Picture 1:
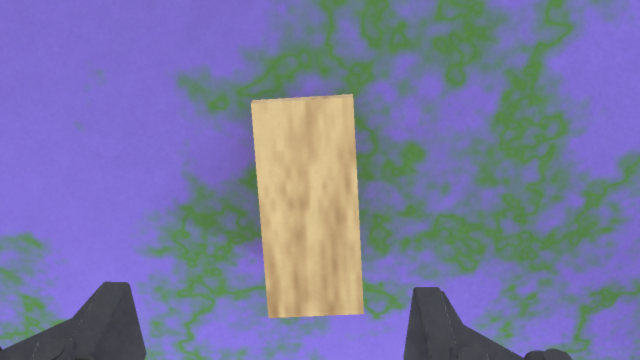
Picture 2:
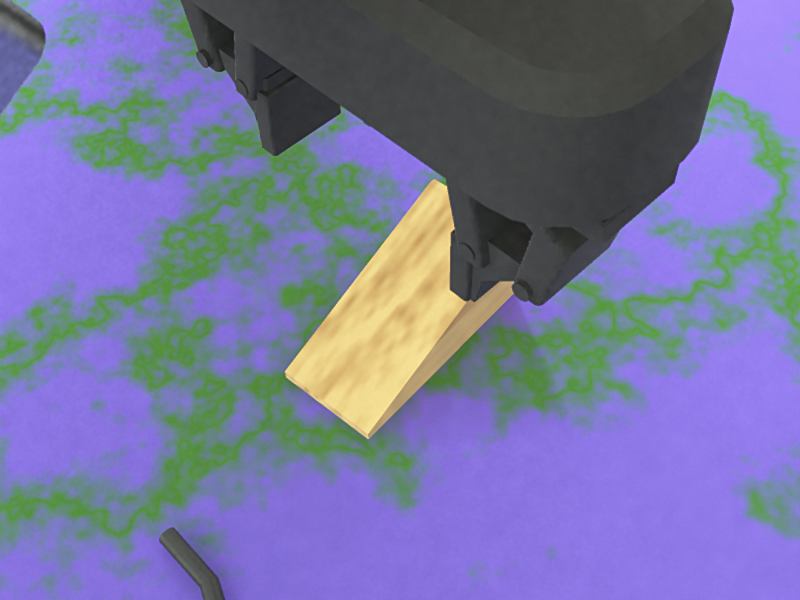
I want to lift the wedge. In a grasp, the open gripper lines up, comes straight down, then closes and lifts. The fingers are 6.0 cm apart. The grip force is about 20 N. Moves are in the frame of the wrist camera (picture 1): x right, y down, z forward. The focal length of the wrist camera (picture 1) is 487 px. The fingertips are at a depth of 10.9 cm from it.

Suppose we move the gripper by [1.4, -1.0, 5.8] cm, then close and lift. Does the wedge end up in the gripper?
Yes

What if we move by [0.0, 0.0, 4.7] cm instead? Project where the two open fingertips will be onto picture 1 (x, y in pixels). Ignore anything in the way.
[193, 277] and [381, 280]

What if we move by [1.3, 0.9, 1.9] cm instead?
[217, 332] and [445, 336]
